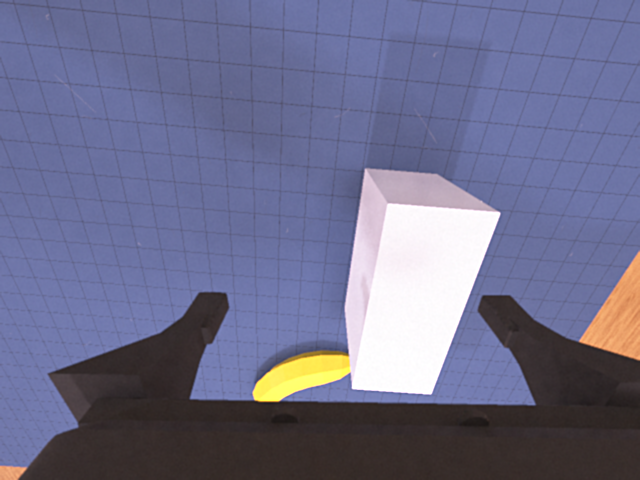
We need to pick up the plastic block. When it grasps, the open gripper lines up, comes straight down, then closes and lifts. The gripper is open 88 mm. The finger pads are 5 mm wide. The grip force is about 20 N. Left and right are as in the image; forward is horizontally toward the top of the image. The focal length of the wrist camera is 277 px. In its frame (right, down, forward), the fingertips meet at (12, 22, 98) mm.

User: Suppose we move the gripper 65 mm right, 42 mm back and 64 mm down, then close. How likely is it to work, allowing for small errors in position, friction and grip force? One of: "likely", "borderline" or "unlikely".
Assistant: unlikely

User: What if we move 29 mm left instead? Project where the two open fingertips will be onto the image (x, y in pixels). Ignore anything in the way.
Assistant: (147, 299) and (394, 301)

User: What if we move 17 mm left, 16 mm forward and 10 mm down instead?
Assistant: (186, 247) and (428, 249)
